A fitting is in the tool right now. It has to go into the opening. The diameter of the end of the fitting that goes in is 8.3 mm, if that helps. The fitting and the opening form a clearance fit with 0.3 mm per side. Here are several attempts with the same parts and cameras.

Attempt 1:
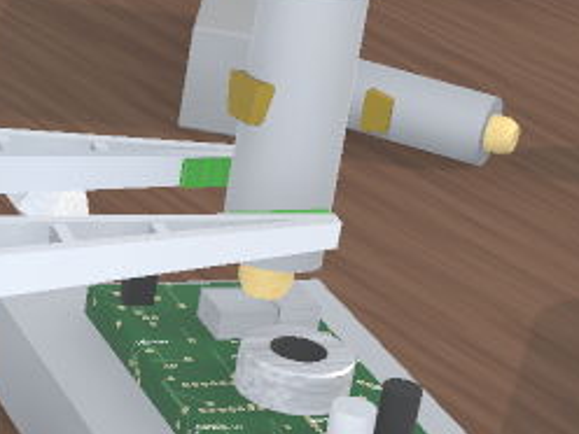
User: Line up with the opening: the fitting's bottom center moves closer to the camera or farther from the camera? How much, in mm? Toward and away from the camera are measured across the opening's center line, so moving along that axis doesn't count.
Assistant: farther, 3.6 mm
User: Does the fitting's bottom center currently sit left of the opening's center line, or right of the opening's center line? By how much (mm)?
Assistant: left, 6.8 mm
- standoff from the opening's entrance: 9.7 mm

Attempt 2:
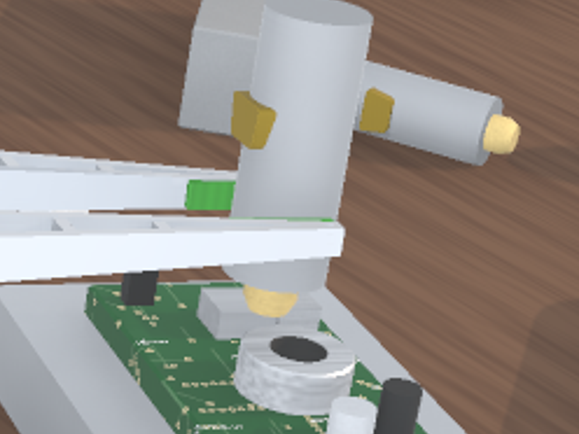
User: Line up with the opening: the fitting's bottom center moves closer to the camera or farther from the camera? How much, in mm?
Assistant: farther, 3.1 mm
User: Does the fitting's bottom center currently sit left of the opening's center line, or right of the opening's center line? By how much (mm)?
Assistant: left, 5.7 mm
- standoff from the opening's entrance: 7.0 mm

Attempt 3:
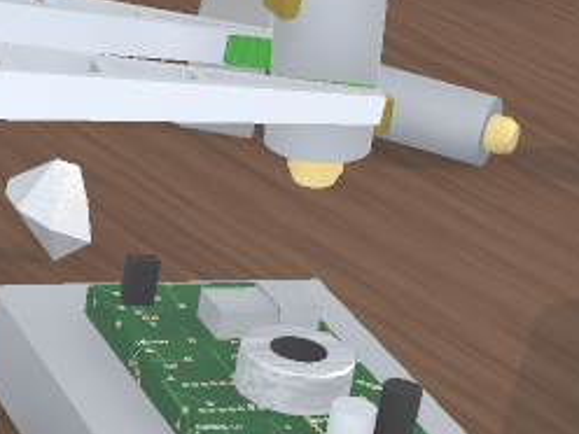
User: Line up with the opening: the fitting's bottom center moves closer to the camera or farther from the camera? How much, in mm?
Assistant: farther, 1.1 mm
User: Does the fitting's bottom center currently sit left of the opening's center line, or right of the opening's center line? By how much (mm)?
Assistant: left, 2.4 mm
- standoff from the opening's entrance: 28.1 mm

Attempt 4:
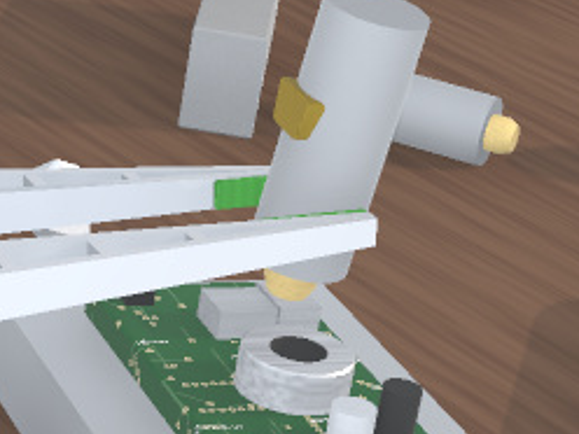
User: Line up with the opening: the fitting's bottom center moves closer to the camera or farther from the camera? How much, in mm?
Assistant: farther, 0.8 mm
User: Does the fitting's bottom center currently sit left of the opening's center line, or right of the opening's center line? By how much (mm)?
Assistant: left, 3.5 mm
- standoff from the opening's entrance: 9.4 mm

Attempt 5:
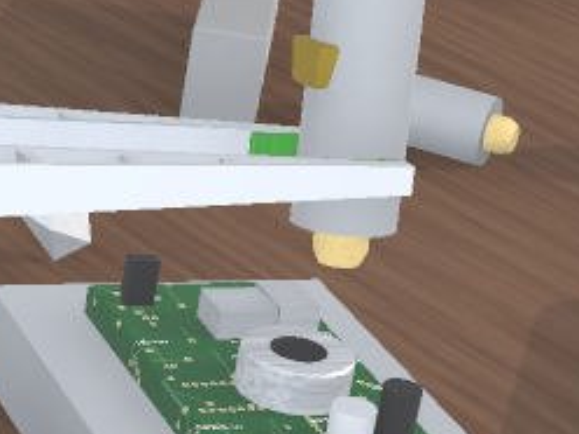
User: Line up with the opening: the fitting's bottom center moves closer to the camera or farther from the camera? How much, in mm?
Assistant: farther, 5.7 mm
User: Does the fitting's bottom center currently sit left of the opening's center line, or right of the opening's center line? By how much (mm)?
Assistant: right, 3.5 mm
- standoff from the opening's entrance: 17.6 mm
